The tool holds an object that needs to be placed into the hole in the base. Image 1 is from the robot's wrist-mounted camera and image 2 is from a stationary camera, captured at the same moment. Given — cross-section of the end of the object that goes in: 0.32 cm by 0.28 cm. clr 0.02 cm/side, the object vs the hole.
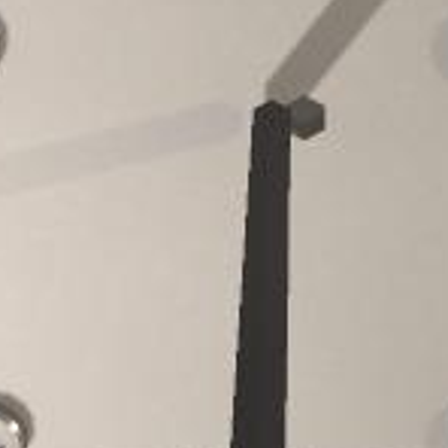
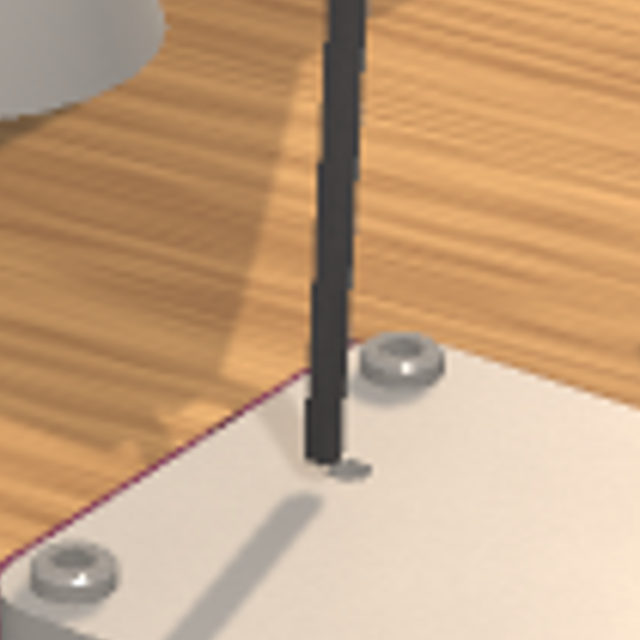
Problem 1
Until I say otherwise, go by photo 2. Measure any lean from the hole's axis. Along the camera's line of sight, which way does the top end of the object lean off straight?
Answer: Toward the camera
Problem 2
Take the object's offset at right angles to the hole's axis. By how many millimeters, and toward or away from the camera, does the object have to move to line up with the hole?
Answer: 1.6 mm away from the camera.
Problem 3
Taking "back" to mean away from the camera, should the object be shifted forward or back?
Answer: back
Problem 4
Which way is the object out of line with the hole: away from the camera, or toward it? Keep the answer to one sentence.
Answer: It is out of line toward the camera.
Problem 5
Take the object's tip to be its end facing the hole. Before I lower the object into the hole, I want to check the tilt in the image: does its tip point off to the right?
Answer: No
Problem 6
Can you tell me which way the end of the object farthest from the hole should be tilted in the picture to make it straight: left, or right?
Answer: Left
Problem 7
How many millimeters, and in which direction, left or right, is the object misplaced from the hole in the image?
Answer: 2.0 mm, left
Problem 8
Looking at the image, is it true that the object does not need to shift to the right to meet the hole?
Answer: No
